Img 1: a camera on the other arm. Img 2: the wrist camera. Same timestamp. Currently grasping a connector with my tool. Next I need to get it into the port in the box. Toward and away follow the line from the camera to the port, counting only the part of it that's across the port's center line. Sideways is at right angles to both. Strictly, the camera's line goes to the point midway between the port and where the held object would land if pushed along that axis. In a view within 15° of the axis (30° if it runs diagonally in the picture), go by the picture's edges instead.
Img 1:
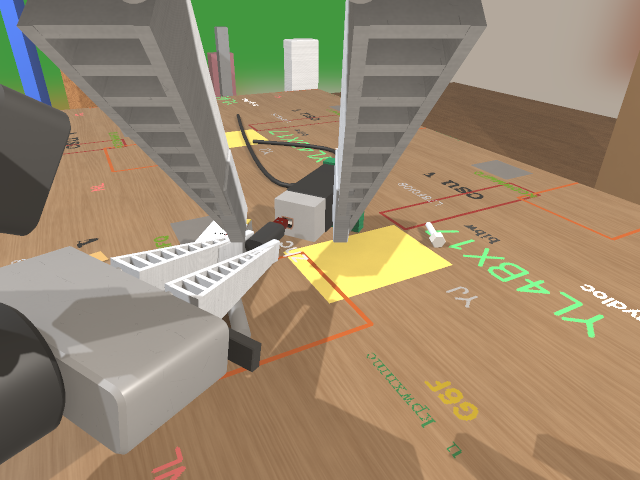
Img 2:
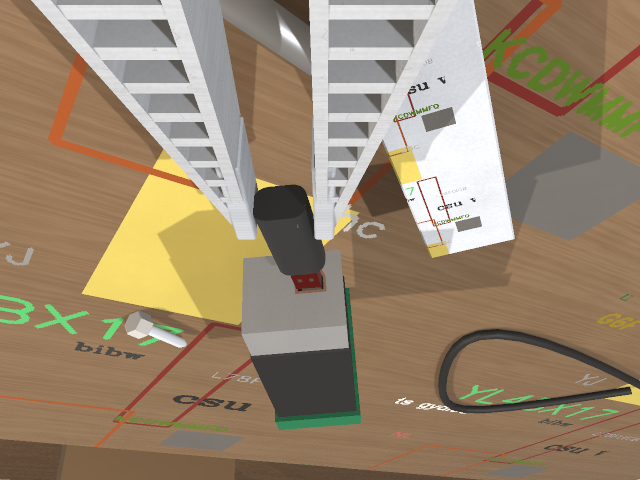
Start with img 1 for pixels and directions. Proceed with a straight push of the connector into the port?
No. Swing the connector's back end 4.9° to the far side, pivoting on its tip. Turn it 3.3° counterclockwise, as seen from its back end. Move the connector 2 mm toward the bottom of the picture and 2 mm to the far side. Then guide it straight in.
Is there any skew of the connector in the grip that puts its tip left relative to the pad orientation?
yes
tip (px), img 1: (283, 222)
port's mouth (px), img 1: (287, 222)
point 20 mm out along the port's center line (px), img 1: (273, 234)
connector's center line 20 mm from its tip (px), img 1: (270, 233)
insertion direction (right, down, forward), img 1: [0.44, -0.43, 0.79]
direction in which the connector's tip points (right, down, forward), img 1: [0.36, -0.41, 0.84]
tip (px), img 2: (309, 278)
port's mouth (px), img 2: (310, 279)
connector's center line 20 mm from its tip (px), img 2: (296, 246)
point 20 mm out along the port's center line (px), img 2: (303, 247)
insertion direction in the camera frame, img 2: [0.07, 0.55, 0.83]
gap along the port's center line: 6 mm
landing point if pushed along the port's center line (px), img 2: (310, 287)
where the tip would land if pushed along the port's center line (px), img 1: (287, 219)
